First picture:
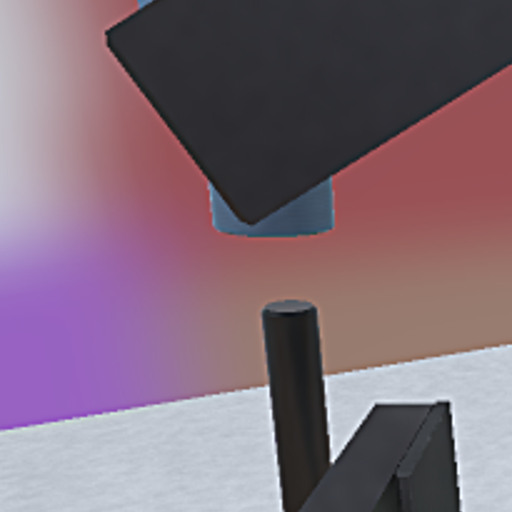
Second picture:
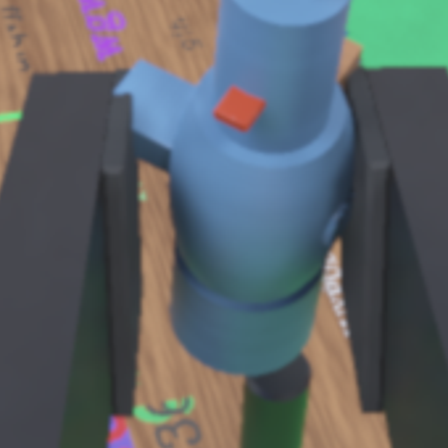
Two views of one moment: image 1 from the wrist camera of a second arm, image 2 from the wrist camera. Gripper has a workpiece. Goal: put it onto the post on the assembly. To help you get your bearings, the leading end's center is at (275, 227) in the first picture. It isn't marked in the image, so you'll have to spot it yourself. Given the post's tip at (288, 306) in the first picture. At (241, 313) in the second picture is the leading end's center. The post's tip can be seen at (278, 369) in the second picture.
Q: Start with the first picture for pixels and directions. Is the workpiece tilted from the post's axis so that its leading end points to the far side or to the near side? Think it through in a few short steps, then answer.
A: Leading end at (275, 227)
10 mm back along its center line: (266, 128)
If it were straight, that would be at (265, 129)
The difference has a component of 0.5 px to the far side
At about 1.34 px/mm, that's 0.5 / 1.34 = 0.4 mm
Its rear end leans asin(0.4 / 10) = 2° that way, so its leading end points to the near side
So: Near side
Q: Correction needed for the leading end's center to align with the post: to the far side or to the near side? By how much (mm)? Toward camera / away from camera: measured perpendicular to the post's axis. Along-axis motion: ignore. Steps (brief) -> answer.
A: The first picture: leading end at (275, 227), post at (288, 306)
The second picture: leading end at (241, 313), post at (278, 369)
Let g be the gap along the axis, d the offset away from the first picture's camera, and s the offset to the right in the first picture
s ≈ -0.6 mm
In the first picture it looks 8.2 mm out along the axis: 0.97 g + 0.26 d = 8.2
In the second picture it looks -3.5 mm across the axis (right is positive): 0.96 d + 0.28 s = -3.5
Solving: g = 9.4 mm, d = -3.5 mm
So: 3.5 mm to the far side
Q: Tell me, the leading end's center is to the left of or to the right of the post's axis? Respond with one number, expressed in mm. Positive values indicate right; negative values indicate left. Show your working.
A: Leading end at (275, 227), post at (288, 306)
Gap along the axis ≈ 9.4 mm
Pushed straight on, it lands at (284, 314)
Its miss has a component of 5.6 px left
Scale that way ≈ 9.53 px/mm
Offset = 5.6 / 9.53 = 0.6 mm
So: -0.6
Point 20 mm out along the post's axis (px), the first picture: (269, 118)
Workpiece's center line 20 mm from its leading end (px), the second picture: (261, 174)
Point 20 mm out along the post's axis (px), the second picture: (291, 243)
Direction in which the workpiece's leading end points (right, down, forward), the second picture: [-0.06, 0.55, 0.83]
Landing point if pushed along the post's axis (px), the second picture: (238, 369)
